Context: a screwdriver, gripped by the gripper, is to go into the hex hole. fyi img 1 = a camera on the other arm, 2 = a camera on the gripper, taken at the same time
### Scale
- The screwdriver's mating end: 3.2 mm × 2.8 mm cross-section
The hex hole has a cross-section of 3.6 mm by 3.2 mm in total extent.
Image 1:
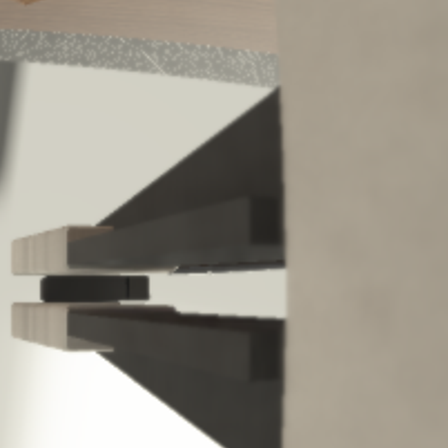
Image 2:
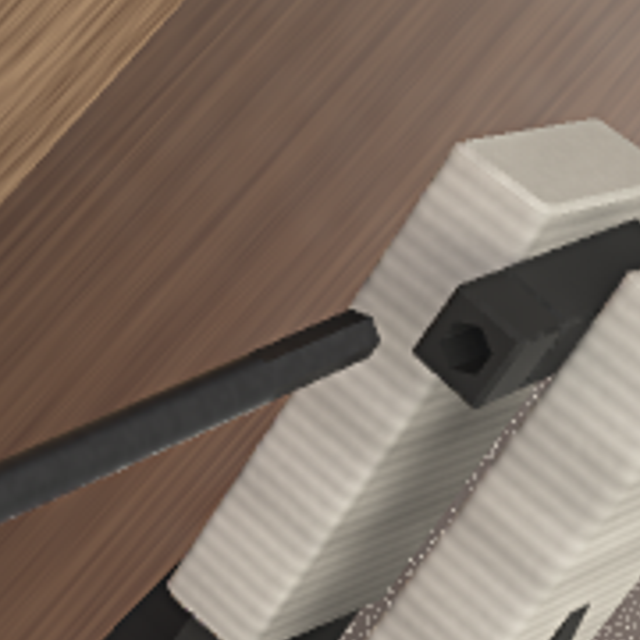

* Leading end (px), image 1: (168, 269)
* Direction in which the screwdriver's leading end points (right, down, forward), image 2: [0.79, -0.28, 0.54]
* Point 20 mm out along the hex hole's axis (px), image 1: (226, 288)
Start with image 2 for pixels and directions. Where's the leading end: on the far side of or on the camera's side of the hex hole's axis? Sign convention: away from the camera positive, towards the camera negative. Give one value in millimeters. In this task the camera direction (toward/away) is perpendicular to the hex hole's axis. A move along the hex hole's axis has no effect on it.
3.0
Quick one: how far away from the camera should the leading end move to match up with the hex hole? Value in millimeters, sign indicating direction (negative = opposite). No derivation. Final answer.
-3.0
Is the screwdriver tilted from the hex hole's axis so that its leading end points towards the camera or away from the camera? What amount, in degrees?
Towards, 9 degrees
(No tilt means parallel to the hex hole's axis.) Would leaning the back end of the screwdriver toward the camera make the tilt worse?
No
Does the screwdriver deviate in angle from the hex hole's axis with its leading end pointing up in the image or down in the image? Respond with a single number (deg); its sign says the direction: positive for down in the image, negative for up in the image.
-2
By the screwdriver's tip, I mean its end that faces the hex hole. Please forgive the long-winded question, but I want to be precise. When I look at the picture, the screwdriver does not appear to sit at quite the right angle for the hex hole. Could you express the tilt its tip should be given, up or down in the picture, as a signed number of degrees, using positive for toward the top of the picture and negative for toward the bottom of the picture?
-2°
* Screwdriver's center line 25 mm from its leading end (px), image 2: (76, 458)
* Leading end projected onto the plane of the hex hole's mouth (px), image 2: (406, 315)
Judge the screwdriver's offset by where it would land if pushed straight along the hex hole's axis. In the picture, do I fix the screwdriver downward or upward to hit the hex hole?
Fix it downward in the picture.
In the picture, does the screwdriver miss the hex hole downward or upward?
It misses upward in the picture.
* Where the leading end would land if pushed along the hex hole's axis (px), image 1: (147, 269)
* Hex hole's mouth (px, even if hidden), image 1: (146, 288)
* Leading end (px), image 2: (362, 332)
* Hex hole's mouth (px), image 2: (465, 348)
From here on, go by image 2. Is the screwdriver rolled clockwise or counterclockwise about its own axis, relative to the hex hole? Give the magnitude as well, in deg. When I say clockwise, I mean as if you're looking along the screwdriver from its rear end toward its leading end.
Clockwise, 5 degrees
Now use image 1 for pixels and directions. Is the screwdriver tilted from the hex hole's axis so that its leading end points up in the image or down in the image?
Down
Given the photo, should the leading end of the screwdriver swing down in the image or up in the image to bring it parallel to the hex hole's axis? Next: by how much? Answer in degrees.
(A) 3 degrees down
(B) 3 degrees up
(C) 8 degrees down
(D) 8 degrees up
B
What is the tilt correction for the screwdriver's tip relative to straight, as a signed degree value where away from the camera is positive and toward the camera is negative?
-9°
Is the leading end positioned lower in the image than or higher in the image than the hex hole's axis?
Higher
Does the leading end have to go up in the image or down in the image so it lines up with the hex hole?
Down
